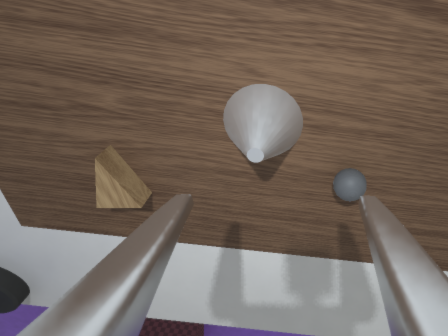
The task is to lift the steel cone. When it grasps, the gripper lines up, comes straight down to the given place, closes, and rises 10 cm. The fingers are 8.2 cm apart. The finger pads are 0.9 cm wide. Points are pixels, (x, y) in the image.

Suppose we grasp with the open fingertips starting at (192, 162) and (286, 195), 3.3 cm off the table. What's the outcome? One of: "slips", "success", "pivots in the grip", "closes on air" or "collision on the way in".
closes on air
